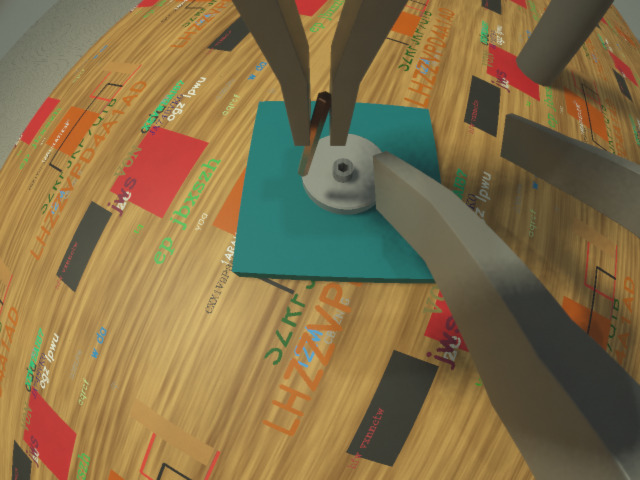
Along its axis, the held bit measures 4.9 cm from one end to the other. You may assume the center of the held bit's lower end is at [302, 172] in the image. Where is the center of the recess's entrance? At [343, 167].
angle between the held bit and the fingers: 12 deg
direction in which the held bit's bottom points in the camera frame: [-0.18, 0.25, 0.95]
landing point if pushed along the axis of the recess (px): [304, 188]
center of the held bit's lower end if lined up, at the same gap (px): [345, 149]
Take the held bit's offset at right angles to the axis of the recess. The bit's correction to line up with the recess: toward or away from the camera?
Away
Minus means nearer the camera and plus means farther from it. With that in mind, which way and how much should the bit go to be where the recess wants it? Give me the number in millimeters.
+12.1 mm
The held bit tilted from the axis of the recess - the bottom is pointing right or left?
left
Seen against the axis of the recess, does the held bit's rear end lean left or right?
right
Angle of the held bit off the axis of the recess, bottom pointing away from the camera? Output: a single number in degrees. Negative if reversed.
2
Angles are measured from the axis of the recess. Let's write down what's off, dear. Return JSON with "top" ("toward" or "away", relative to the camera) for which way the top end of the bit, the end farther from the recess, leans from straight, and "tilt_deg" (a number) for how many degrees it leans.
{"top": "toward", "tilt_deg": 2}
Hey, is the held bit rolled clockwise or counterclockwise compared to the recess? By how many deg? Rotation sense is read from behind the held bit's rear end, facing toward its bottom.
Unclear from this view: somewhere between 16 deg clockwise and 13 deg counterclockwise. A closer look or another angle would help.
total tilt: 11 deg
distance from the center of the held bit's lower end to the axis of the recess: 22.3 mm
